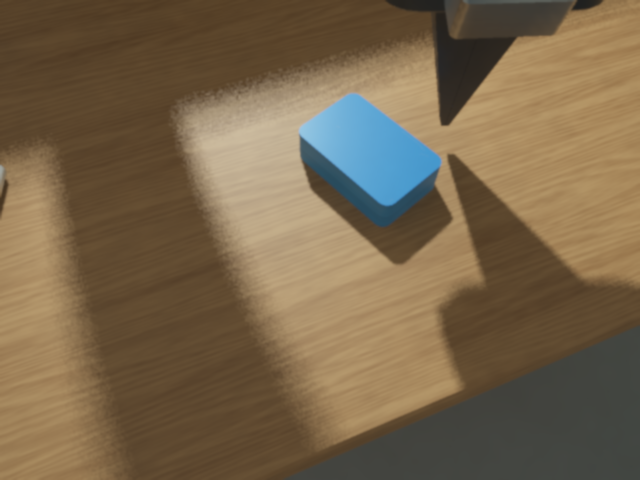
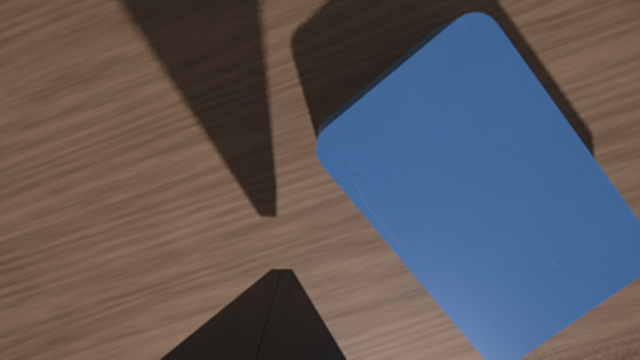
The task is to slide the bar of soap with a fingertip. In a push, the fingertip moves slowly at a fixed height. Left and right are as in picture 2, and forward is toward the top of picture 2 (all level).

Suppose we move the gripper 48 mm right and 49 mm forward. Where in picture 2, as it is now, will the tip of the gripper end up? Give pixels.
(463, 105)

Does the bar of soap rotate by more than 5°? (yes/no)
yes

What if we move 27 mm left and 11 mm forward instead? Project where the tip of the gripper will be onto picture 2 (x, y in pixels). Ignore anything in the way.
(185, 242)

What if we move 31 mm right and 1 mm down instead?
(390, 279)
